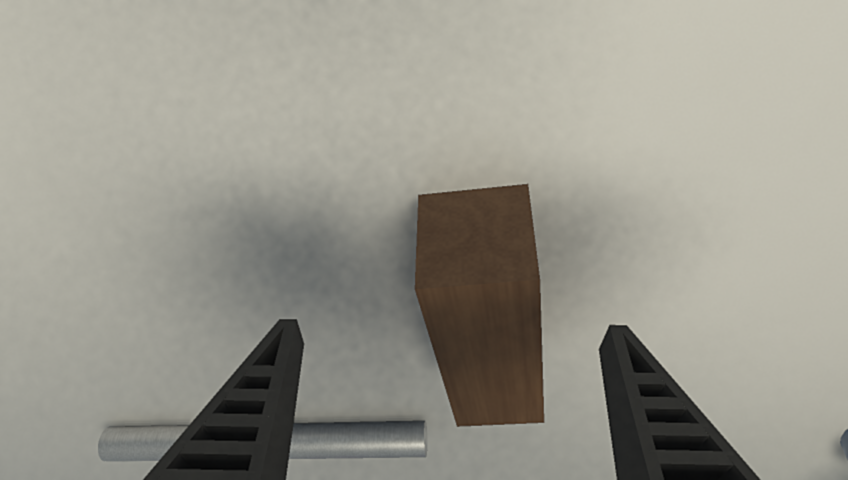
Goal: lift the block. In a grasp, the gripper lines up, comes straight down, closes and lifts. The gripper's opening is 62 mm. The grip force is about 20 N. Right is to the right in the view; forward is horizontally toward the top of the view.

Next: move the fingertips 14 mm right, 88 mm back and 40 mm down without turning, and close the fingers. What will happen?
It's held firmly, and lifts cleanly.
